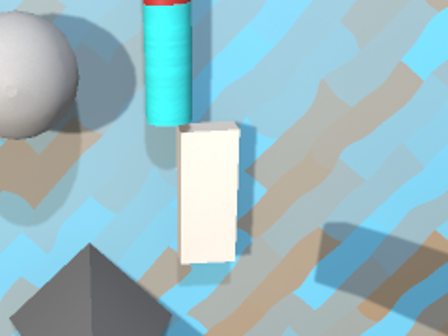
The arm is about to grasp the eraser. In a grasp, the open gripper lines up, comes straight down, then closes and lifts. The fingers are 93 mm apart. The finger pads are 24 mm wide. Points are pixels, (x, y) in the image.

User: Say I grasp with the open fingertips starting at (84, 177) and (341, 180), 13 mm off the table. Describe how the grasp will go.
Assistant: The fingers miss it, and close on air.
